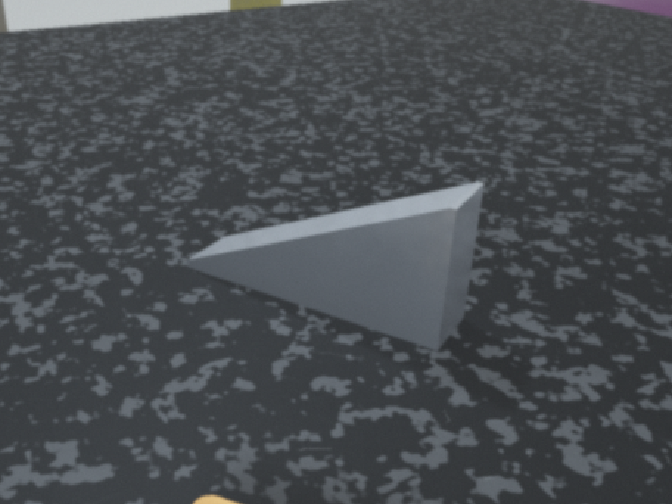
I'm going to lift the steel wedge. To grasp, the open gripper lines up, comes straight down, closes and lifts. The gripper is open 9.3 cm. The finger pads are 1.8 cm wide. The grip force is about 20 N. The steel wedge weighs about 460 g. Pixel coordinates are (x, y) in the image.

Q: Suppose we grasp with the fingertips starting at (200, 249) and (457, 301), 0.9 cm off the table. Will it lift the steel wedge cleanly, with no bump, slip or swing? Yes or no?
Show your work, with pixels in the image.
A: Way in: a finger hits the steel wedge at (479, 183).
Answer: No
